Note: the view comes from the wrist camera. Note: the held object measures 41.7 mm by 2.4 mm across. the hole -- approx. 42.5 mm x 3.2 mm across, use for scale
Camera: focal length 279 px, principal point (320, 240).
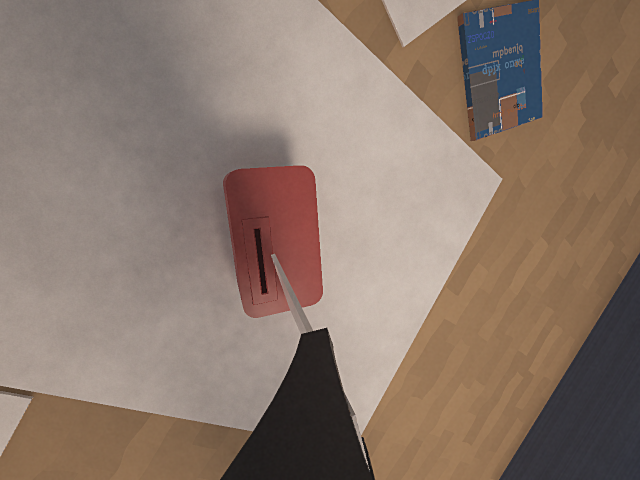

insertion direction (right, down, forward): [-0.35, -0.20, 0.92]

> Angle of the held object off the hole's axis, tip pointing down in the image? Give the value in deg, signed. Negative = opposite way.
-12.7
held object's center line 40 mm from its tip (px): (302, 325)
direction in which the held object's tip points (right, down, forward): [-0.36, -0.41, 0.84]

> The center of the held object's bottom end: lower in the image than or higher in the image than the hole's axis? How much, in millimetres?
lower, 10.4 mm
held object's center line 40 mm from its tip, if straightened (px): (301, 310)
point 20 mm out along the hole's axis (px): (266, 271)
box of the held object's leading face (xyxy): [270, 253, 292, 307]
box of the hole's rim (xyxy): [254, 228, 267, 293]

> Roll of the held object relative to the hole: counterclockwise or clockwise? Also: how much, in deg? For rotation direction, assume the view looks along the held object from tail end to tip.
counterclockwise, 13.1°

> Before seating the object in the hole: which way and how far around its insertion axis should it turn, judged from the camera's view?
clockwise 13.1°
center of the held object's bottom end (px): (282, 282)

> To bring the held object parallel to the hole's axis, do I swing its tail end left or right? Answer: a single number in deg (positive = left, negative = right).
1.2
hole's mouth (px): (261, 262)
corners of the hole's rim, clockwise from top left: (254, 229), (259, 228), (267, 292), (262, 293)
